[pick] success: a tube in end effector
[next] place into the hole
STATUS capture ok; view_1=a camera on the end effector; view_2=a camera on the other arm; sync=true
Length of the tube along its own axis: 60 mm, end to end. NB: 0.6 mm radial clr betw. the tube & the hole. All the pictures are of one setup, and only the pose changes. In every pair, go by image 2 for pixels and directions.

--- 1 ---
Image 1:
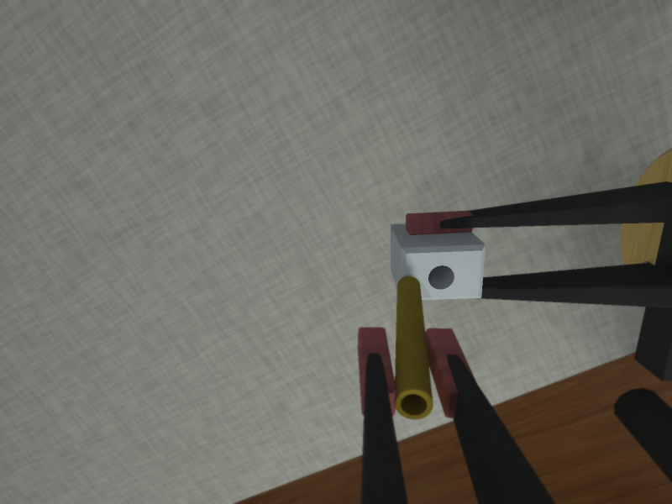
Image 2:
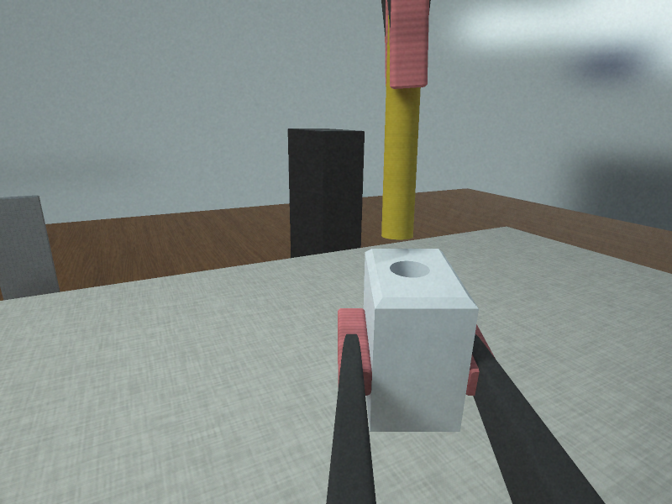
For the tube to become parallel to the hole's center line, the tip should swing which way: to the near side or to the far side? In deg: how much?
far side, 8°
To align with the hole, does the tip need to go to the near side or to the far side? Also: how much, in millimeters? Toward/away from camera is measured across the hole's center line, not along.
near side, 11 mm

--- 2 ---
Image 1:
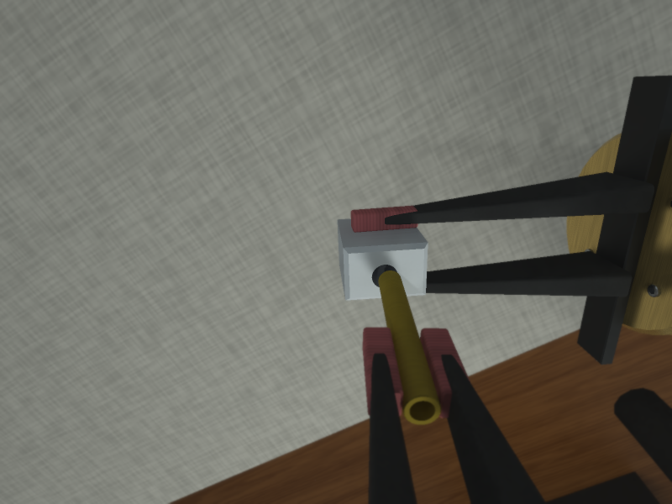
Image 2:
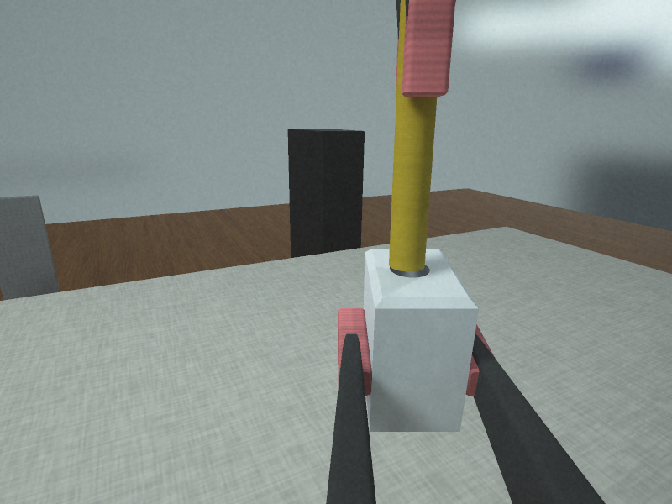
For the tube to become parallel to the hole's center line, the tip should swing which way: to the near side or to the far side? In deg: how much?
far side, 4°
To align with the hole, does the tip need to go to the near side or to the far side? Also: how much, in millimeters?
far side, 2 mm

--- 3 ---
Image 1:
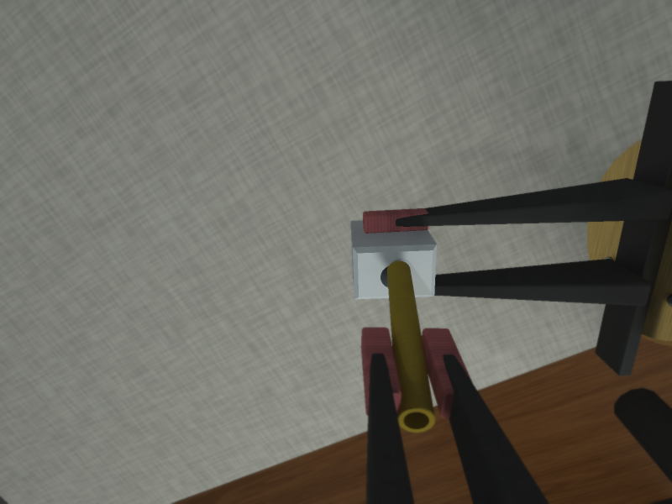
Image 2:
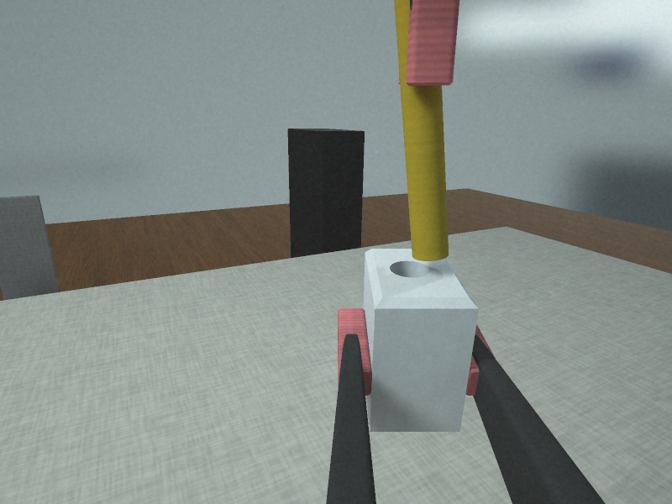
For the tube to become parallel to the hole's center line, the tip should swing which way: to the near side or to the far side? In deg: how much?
far side, 2°
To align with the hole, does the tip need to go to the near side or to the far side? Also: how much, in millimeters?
0 mm

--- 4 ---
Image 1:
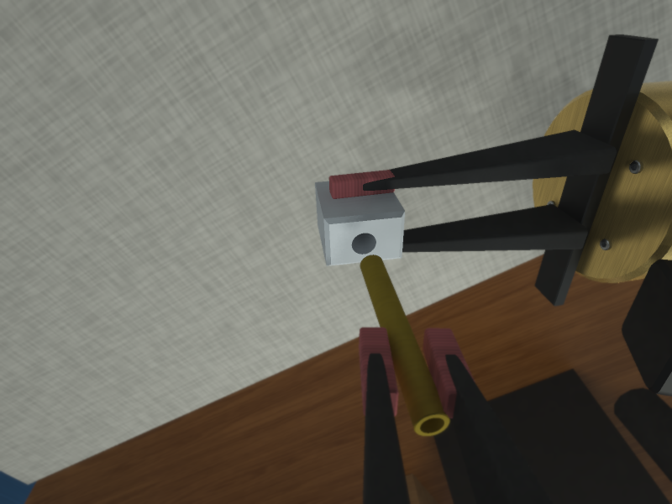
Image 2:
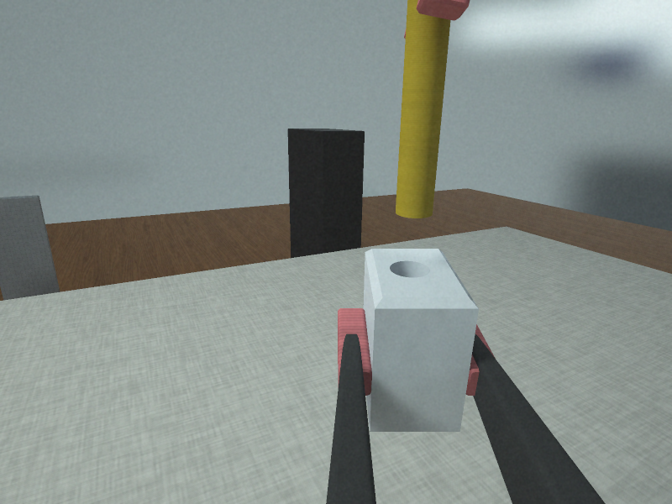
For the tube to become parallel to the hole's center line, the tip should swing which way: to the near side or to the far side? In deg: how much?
0°
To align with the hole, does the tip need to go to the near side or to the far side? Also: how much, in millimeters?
0 mm

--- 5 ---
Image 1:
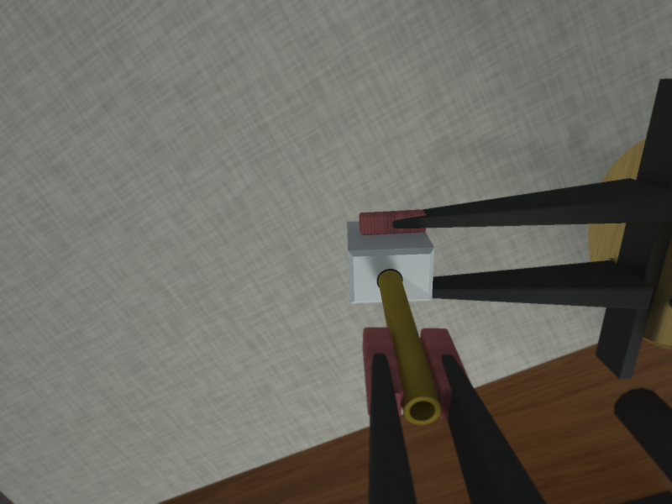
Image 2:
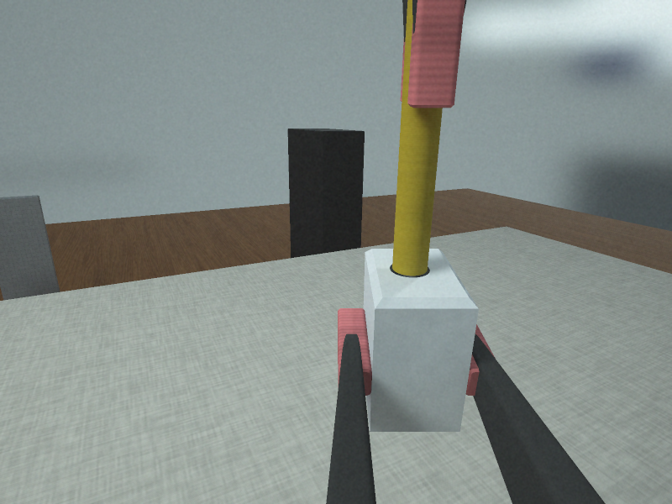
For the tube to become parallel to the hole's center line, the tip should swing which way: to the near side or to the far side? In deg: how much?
0°
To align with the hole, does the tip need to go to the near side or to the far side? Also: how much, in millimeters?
0 mm
